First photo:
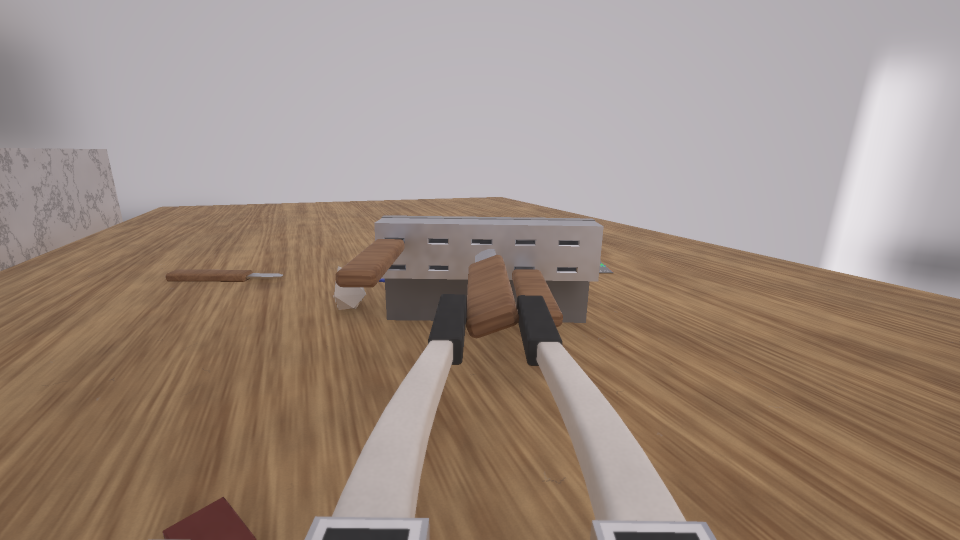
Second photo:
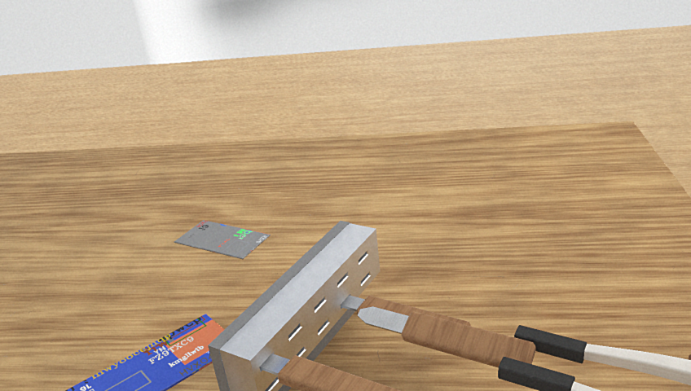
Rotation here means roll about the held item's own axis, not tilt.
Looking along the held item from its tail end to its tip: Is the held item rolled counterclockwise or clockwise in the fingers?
counterclockwise

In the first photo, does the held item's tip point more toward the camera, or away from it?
away

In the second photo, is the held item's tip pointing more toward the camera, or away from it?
away
